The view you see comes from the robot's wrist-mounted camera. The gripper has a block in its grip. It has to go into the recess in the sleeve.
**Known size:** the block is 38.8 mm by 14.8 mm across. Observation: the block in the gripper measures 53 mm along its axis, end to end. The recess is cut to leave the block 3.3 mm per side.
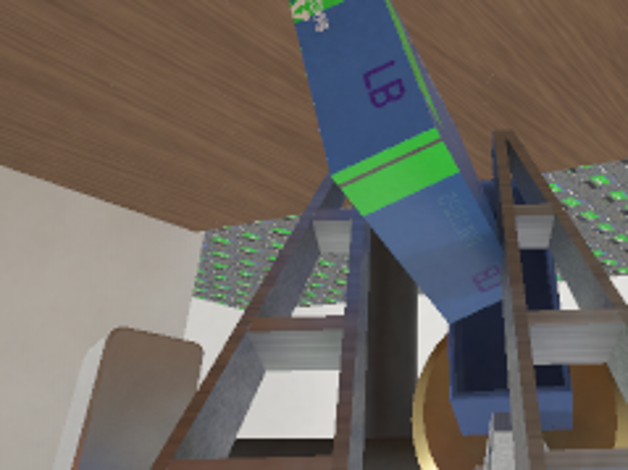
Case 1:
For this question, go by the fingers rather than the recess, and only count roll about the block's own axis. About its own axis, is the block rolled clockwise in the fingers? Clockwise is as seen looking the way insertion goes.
no
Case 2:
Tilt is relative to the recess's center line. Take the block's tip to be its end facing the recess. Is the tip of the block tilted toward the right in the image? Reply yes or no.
yes
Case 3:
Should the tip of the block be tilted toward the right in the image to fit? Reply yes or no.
no
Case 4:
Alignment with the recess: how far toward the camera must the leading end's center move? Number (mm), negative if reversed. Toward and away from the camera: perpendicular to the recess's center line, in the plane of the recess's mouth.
2.9
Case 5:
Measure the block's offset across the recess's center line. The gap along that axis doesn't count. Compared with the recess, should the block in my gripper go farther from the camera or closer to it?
It should go closer to the camera.
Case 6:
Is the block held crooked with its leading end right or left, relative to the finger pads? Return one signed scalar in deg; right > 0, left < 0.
17
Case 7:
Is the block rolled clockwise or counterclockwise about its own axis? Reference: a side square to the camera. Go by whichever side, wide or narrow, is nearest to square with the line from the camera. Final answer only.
clockwise
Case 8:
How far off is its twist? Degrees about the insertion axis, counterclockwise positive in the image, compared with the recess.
+17
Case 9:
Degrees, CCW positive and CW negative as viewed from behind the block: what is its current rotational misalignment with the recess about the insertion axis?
17°
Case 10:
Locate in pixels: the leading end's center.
(452, 215)
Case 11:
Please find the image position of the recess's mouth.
(500, 275)
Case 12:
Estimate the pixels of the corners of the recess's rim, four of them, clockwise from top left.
(448, 186), (537, 179), (565, 385), (455, 393)
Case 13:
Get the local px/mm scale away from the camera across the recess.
4.5
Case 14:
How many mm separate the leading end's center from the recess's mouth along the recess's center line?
24.4 mm
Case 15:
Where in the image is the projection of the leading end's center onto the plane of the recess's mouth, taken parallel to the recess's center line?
(465, 269)
